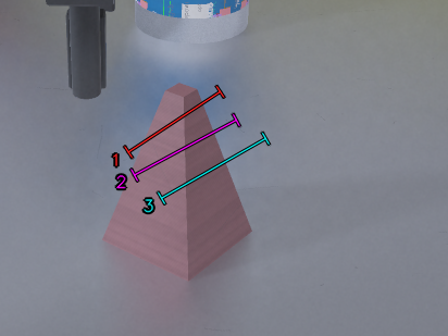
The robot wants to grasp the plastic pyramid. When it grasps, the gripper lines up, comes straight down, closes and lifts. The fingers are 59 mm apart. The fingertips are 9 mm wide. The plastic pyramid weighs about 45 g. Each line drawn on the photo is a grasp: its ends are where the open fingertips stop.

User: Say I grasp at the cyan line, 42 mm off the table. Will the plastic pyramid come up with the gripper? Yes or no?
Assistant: No
